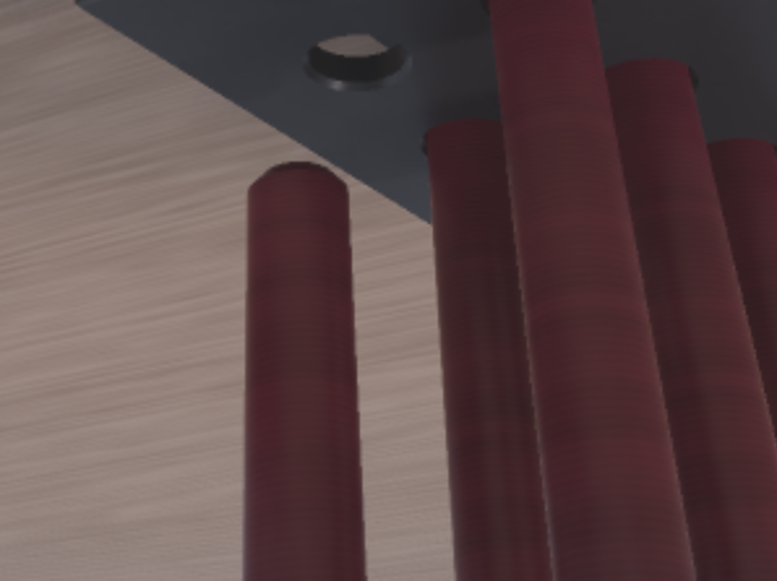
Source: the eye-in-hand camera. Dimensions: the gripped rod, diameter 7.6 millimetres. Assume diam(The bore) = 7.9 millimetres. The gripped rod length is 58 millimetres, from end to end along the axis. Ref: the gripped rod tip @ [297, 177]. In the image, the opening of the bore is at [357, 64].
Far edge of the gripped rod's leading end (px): [298, 193]
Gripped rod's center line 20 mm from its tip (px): [303, 498]
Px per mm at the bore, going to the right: 12.4
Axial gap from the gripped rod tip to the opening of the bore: 9 mm
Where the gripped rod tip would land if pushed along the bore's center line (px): [299, 64]
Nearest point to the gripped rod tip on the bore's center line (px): [359, 176]
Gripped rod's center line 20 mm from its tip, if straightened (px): [292, 498]

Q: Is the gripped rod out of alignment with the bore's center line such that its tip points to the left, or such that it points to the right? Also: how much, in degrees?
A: Left, 2°

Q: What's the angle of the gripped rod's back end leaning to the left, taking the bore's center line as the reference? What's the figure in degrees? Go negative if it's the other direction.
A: -2
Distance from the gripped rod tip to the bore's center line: 5 mm
